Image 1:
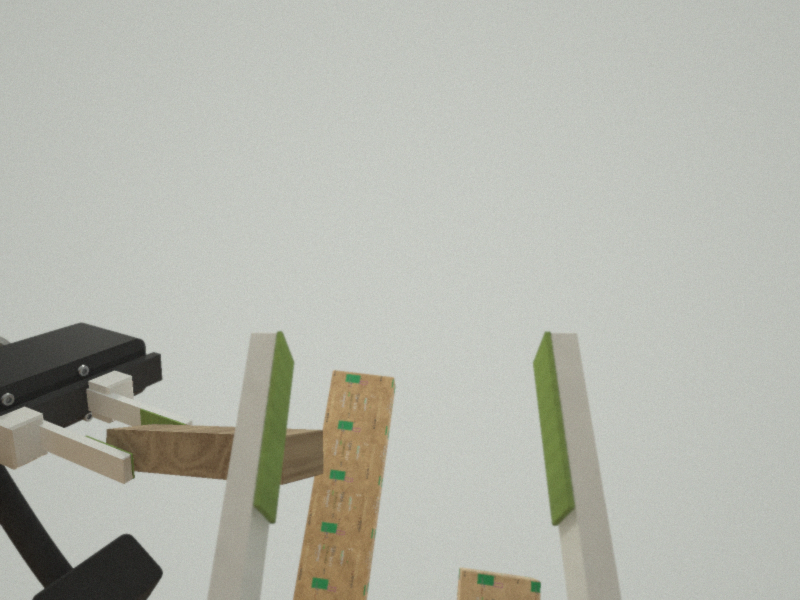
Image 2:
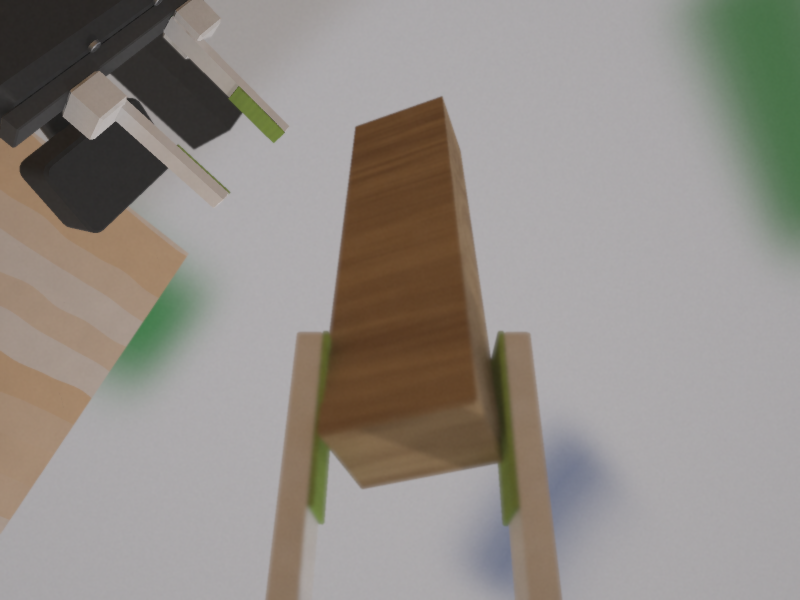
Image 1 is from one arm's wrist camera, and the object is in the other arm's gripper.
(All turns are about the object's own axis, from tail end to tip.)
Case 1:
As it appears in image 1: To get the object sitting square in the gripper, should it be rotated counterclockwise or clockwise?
Counterclockwise
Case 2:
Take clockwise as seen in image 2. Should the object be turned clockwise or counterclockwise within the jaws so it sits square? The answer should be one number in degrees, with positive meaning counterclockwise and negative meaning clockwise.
-19
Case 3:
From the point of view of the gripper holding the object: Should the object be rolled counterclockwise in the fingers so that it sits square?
No
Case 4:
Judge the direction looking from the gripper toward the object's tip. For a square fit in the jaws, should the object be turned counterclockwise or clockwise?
Clockwise
